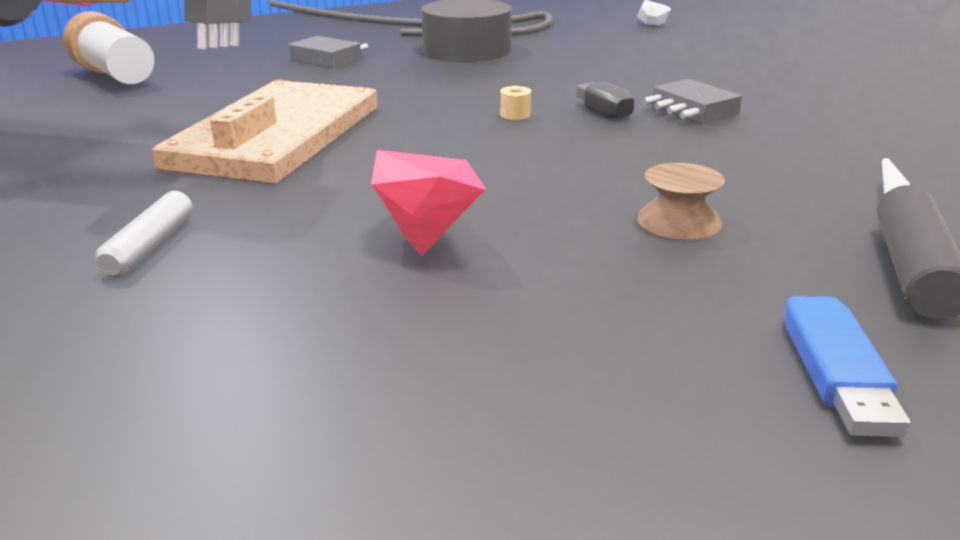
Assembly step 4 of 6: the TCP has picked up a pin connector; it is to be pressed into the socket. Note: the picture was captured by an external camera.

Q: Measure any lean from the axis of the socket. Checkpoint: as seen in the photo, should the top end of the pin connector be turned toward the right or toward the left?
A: left
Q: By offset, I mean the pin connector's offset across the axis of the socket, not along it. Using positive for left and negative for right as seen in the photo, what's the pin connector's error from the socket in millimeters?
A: +5.5 mm
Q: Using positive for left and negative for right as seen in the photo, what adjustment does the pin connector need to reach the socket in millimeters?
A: -5.5 mm
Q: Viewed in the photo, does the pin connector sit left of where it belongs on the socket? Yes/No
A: Yes
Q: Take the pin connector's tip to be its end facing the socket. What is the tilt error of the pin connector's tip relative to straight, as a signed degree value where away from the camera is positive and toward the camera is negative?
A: -7°
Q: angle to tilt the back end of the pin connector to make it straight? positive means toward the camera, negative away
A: +7°
